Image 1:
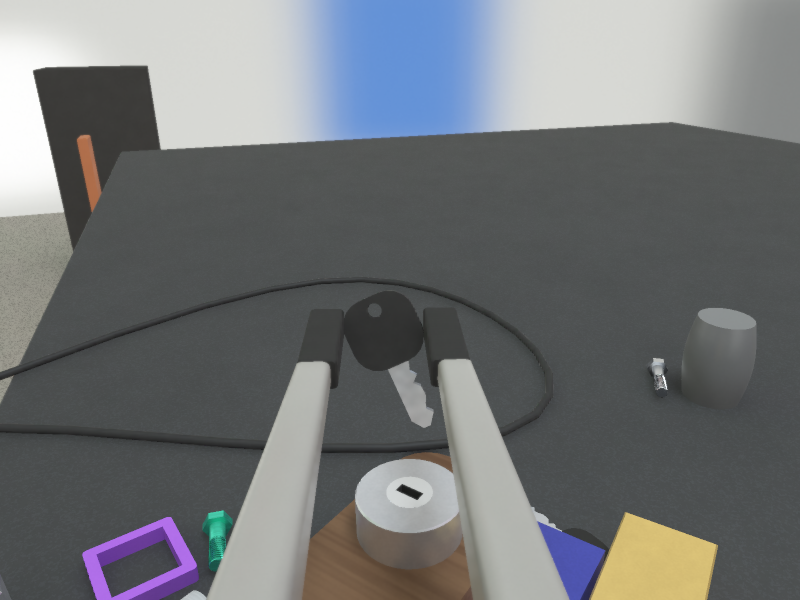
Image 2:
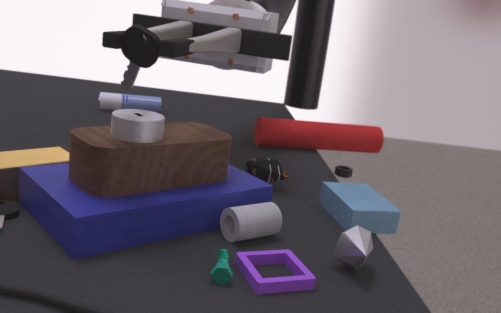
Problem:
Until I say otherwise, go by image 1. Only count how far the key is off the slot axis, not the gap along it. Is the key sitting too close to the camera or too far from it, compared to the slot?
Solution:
Too far

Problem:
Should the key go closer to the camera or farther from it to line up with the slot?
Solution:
Closer

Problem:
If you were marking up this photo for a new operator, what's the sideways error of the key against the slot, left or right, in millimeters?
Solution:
Right, 5 mm

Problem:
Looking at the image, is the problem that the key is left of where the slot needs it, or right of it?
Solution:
It's right of it.

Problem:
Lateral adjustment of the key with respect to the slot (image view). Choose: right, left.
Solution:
Left

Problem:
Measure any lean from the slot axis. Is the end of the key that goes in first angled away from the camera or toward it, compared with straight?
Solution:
toward

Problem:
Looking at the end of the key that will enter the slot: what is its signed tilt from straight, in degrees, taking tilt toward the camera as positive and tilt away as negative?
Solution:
19°

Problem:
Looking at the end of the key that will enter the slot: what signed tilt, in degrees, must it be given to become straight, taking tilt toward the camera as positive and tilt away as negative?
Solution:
-19°

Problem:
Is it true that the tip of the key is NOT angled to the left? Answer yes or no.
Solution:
yes
